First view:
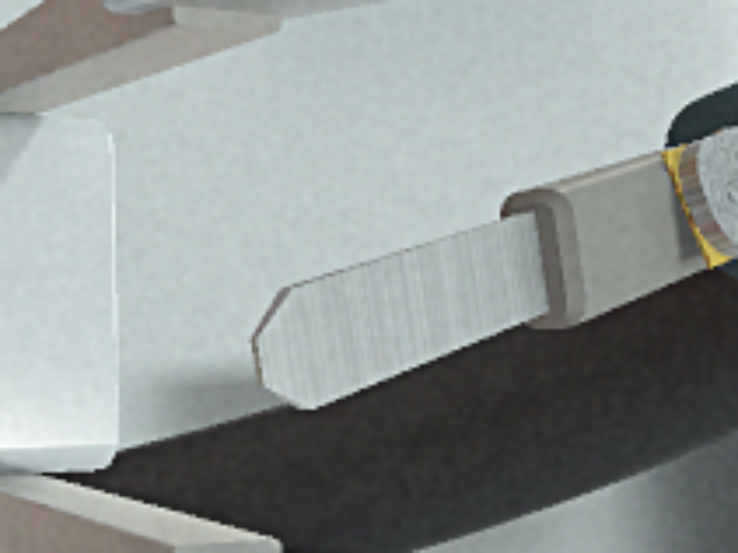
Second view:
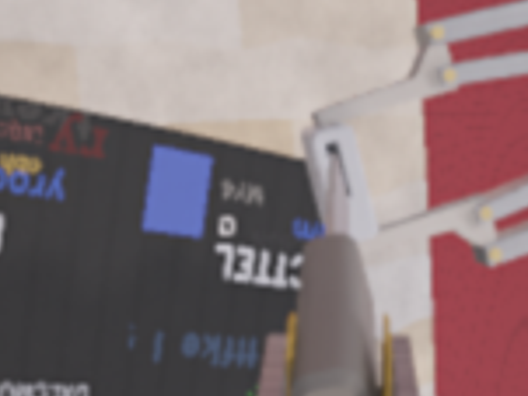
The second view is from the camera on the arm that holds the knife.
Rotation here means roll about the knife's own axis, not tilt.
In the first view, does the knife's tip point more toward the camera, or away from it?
Toward
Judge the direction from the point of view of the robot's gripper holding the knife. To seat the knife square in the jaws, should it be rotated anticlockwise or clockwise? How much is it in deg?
Clockwise, 14 degrees
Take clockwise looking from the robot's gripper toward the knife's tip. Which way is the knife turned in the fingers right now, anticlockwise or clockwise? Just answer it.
Anticlockwise
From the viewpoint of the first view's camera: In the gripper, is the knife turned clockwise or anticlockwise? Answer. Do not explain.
Clockwise
